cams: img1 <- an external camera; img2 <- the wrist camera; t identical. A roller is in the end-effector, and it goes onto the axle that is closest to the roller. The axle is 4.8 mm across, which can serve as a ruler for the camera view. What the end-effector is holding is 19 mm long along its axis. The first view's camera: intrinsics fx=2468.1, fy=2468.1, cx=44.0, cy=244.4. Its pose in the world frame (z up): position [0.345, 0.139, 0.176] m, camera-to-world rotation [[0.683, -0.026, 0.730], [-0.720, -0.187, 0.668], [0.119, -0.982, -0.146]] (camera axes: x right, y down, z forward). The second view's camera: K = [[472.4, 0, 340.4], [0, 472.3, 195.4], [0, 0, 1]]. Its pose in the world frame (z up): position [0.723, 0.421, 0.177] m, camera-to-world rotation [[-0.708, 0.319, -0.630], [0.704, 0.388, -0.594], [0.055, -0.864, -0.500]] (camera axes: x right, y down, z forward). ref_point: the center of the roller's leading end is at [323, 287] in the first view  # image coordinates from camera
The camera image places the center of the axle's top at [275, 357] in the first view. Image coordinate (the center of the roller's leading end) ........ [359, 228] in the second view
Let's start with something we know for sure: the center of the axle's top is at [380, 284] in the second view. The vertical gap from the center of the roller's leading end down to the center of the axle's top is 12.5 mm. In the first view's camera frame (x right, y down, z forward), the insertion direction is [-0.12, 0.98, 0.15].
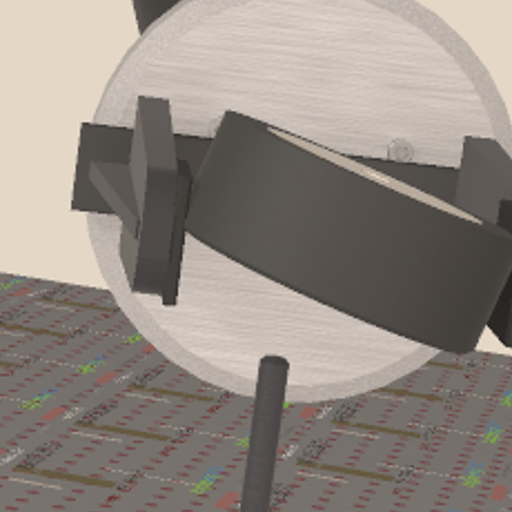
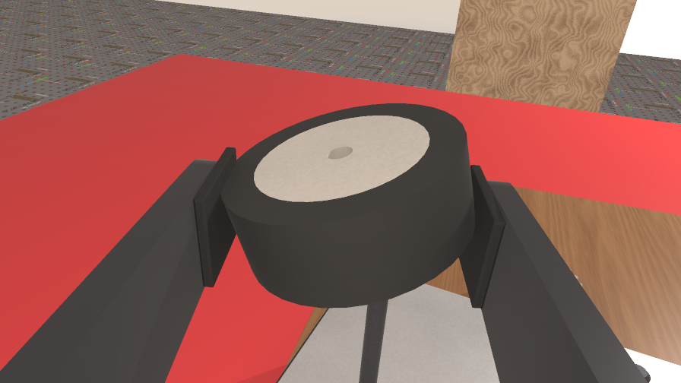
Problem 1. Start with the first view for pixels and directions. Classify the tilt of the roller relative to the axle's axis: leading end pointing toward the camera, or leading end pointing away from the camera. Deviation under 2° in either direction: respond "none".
toward

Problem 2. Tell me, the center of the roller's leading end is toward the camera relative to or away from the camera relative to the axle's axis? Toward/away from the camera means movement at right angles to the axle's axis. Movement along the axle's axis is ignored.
toward

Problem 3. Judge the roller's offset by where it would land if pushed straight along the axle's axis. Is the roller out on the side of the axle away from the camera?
No
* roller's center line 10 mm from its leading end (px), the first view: [350, 229]
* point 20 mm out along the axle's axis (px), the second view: [389, 210]
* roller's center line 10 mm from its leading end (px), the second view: [349, 190]
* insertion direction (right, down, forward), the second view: [-0.05, 0.86, 0.50]
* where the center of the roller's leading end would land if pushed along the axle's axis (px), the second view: [355, 272]
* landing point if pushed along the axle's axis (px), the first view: [312, 365]
